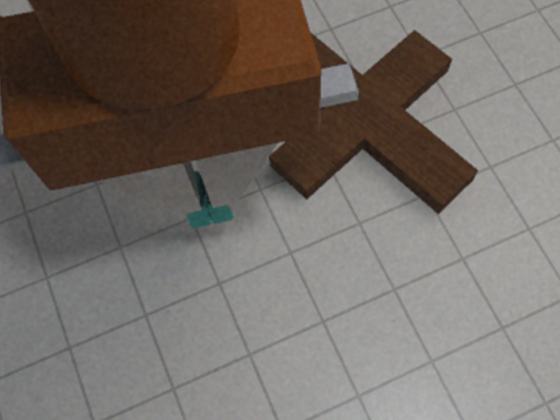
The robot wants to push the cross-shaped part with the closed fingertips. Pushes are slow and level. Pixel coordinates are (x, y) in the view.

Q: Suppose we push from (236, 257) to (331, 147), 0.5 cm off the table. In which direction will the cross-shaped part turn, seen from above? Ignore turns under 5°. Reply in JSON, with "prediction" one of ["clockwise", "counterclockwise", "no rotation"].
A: {"prediction": "no rotation"}
